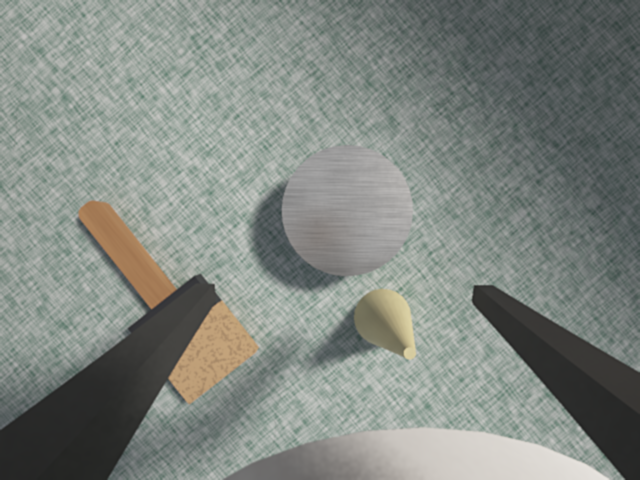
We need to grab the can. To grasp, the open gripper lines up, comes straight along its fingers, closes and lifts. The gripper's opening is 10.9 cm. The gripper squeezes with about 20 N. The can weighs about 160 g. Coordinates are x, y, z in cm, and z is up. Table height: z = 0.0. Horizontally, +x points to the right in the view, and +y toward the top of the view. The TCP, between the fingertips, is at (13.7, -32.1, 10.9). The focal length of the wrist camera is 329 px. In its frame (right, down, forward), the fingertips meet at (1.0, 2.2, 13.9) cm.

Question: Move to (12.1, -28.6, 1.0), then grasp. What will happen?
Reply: A finger hits the can on the way in.

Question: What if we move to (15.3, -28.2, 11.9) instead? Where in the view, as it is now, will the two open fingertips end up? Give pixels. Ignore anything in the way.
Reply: (248, 199) and (526, 200)

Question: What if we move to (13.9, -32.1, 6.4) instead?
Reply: (244, 277) and (438, 278)

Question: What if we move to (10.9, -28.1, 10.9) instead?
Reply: (148, 199) and (406, 200)

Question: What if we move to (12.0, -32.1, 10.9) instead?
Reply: (175, 291) and (432, 293)
